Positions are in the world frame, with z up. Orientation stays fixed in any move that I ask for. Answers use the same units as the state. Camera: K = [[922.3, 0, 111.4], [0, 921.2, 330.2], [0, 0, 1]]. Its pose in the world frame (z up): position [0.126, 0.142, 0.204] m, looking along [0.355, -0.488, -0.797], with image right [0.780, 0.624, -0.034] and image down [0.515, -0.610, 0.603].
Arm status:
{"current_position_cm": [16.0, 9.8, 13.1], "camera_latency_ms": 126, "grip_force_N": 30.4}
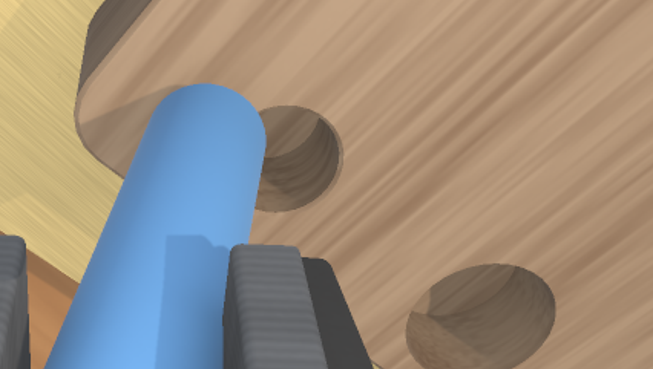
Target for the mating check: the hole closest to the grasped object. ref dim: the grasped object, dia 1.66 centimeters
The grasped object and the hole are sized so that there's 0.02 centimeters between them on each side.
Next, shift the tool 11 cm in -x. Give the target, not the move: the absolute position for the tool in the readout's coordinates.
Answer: [5.0, 9.8, 13.1]

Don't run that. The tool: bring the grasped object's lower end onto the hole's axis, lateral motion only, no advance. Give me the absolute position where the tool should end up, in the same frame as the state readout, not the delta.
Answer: [17.2, 10.1, 13.1]
